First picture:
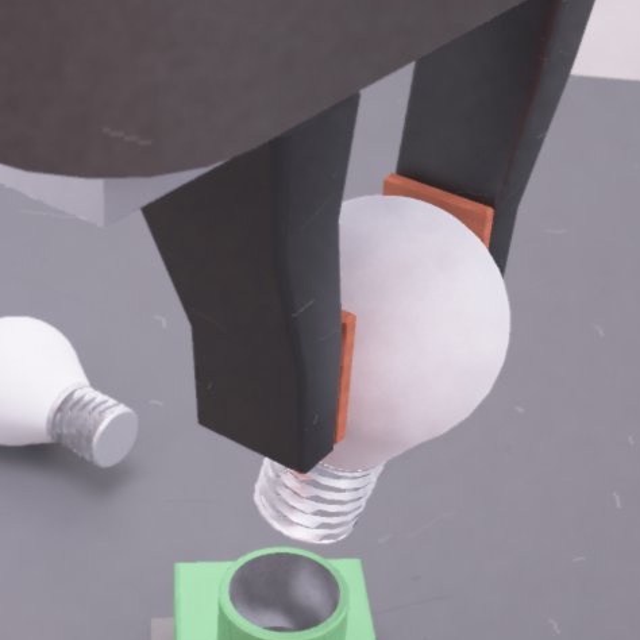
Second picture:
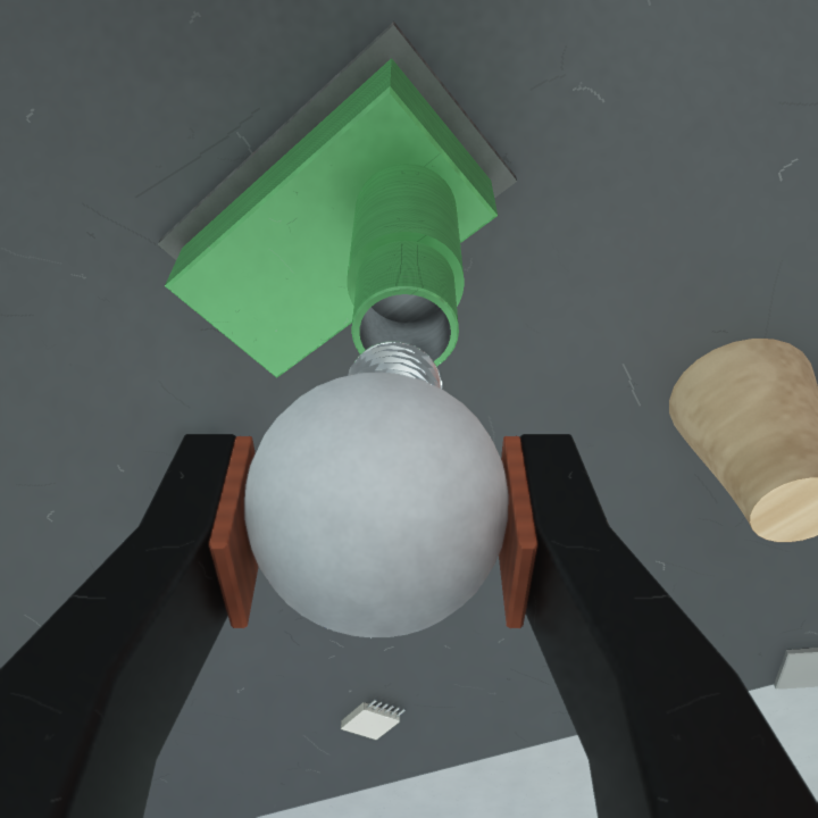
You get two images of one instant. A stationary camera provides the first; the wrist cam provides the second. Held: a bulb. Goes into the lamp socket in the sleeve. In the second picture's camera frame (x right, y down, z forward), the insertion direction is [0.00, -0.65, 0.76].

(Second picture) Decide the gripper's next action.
Swing the bulb's tail end 3 degrees to the right and 14 degrees further from the camera, pivoting on its leading end. Move the bulb 1.8 mm to the right and 1.5 mm further from the camera. Then push it straight in.
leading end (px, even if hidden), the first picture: (305, 505)
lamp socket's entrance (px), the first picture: (284, 591)
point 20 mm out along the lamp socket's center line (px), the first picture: (291, 494)
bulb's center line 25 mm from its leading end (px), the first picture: (354, 387)
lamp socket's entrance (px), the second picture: (405, 333)
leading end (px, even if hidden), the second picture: (394, 383)
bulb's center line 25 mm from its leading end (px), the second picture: (384, 454)
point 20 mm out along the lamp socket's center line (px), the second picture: (404, 399)
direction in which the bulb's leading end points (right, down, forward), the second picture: [0.04, -0.45, 0.89]
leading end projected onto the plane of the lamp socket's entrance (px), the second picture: (396, 327)
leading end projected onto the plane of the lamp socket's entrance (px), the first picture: (298, 589)
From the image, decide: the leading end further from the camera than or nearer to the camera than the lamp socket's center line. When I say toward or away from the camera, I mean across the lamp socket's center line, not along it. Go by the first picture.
further
